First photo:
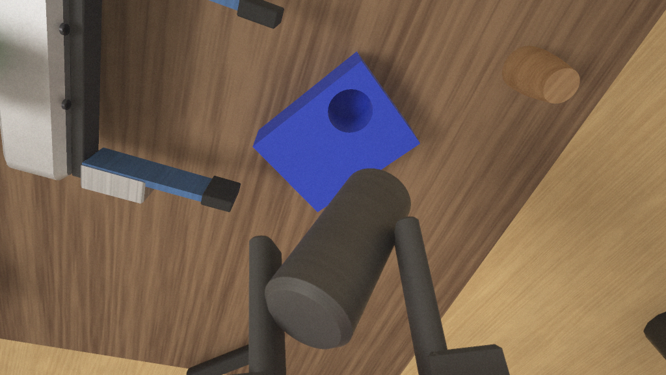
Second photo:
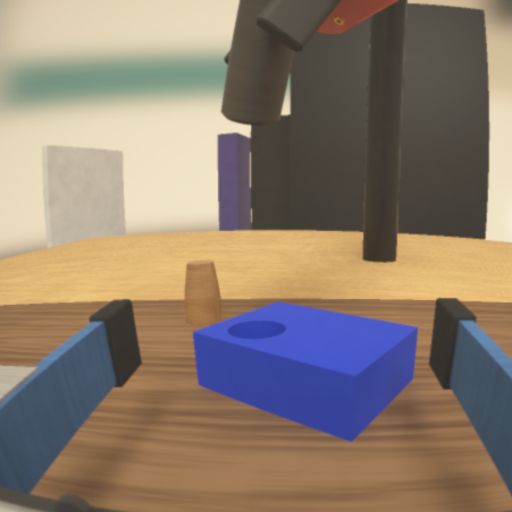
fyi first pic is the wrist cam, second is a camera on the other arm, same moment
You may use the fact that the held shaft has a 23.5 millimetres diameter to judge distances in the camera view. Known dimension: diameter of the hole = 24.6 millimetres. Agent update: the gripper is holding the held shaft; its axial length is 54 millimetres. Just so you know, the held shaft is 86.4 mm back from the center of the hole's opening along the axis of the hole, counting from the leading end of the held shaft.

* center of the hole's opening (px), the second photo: x=256, y=329
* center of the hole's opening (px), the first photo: x=350, y=111
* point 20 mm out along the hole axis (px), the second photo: x=254, y=282
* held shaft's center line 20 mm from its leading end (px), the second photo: x=258, y=71
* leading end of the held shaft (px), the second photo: x=249, y=118
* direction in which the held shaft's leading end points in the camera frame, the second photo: [-0.22, 0.70, 0.68]
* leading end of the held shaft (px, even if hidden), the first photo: x=378, y=195
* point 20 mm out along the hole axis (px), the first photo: x=353, y=125
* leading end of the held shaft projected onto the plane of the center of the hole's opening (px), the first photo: x=355, y=110
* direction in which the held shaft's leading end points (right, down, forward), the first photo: [0.42, -0.52, 0.74]
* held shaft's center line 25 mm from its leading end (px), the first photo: x=350, y=241
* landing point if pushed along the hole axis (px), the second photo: x=254, y=327
